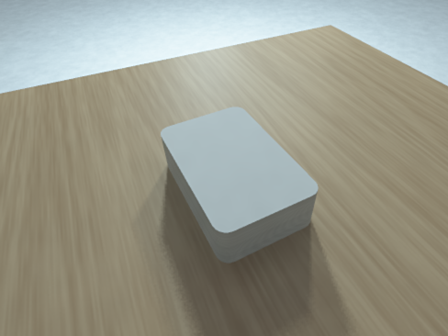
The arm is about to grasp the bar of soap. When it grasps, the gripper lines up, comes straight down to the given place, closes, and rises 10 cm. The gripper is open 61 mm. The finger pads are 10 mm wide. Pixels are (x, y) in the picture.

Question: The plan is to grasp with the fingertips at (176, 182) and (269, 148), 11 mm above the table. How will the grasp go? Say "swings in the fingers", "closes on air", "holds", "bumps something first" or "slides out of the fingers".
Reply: holds
